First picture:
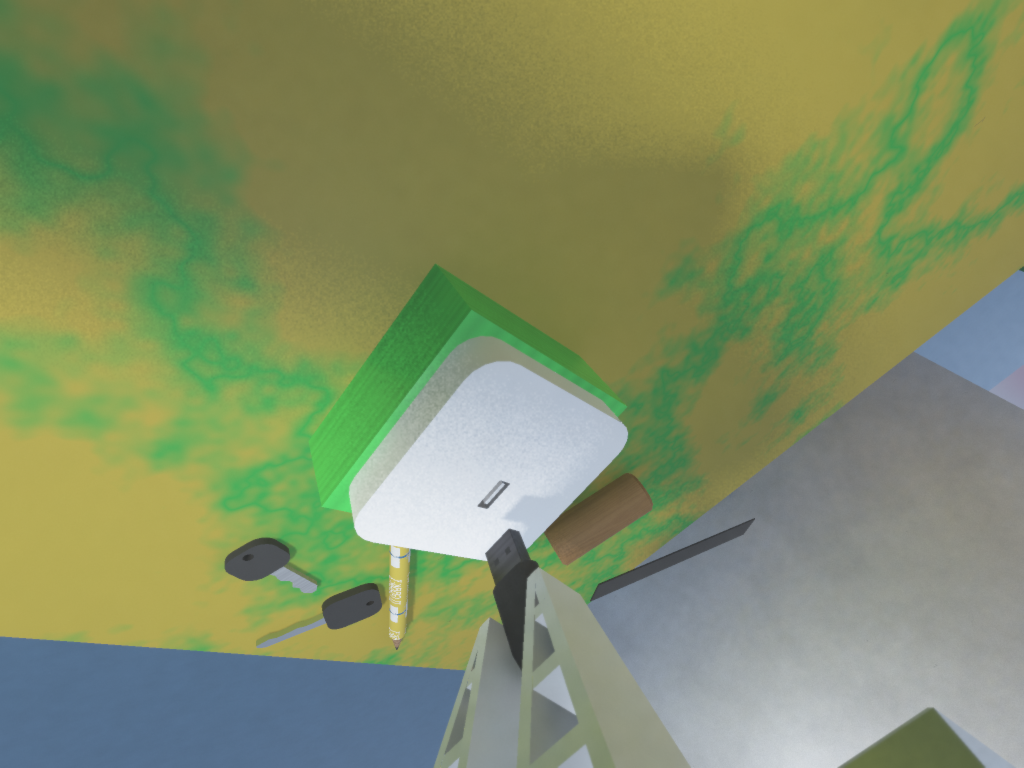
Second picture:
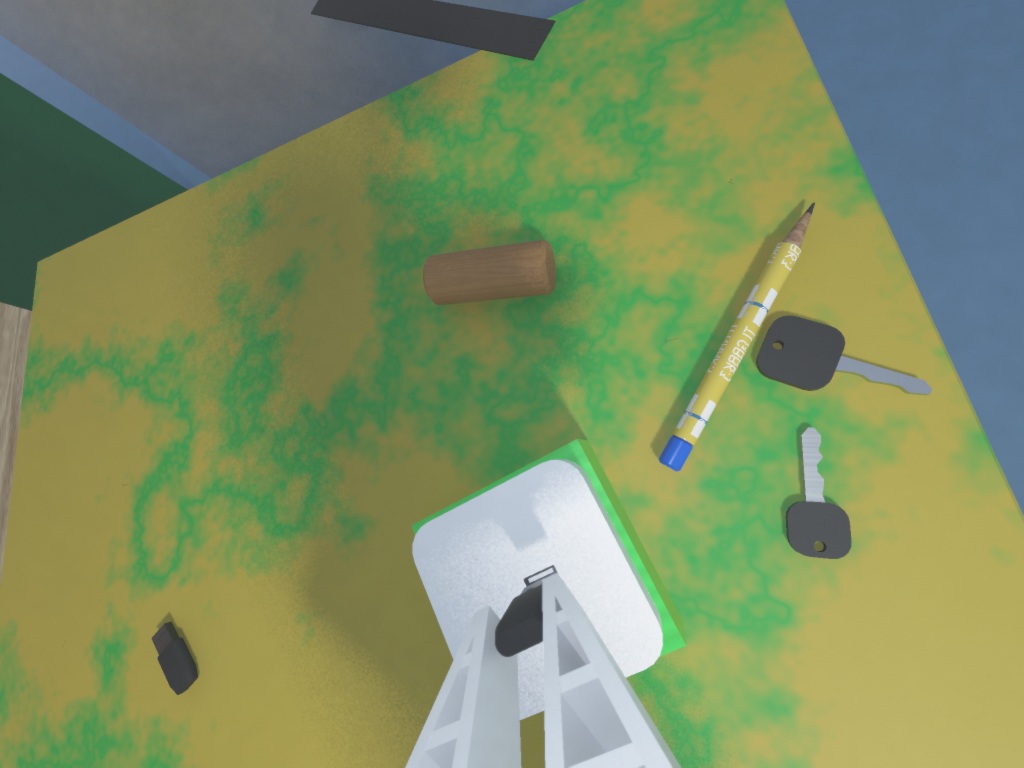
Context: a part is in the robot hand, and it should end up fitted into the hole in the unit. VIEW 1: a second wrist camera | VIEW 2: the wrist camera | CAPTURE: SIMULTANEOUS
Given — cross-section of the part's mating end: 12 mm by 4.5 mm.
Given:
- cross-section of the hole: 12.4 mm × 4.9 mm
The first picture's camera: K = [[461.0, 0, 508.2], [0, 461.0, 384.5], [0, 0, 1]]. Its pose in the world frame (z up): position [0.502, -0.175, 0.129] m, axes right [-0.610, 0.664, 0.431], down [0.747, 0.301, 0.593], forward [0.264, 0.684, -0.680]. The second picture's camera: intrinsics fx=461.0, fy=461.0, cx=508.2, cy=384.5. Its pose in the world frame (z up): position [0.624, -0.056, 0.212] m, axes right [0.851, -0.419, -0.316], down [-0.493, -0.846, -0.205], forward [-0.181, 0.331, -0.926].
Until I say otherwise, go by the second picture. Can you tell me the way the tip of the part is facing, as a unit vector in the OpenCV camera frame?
[0.23, 0.09, 0.97]
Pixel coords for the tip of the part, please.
[543, 586]
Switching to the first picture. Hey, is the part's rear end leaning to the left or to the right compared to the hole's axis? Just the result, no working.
Left
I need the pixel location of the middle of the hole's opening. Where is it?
[493, 495]
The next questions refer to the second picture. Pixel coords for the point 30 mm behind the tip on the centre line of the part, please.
[525, 627]
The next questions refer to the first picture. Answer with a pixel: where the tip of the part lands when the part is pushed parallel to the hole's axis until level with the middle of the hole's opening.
[484, 503]
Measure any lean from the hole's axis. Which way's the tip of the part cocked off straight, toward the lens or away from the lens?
Away
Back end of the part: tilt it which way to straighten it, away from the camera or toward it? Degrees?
Away from the camera, 2°
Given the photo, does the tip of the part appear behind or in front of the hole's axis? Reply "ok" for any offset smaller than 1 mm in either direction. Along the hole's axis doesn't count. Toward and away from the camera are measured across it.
Behind
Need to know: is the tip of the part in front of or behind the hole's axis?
Behind
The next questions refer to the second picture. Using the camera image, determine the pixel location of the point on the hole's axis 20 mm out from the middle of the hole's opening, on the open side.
[527, 595]
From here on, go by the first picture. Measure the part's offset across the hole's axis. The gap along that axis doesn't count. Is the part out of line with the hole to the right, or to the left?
left
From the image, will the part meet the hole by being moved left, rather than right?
No
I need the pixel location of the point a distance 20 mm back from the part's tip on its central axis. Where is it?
[524, 602]
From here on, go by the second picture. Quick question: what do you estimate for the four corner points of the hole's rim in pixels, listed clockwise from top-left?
[522, 578], [553, 564], [560, 578], [529, 592]
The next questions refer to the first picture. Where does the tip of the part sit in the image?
[501, 541]
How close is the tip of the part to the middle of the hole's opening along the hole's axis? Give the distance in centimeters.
1.5 cm
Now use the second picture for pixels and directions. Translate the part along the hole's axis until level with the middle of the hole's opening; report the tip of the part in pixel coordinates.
[552, 574]
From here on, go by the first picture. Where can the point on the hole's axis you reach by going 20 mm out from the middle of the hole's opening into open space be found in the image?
[517, 545]
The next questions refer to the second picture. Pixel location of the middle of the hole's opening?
[541, 578]
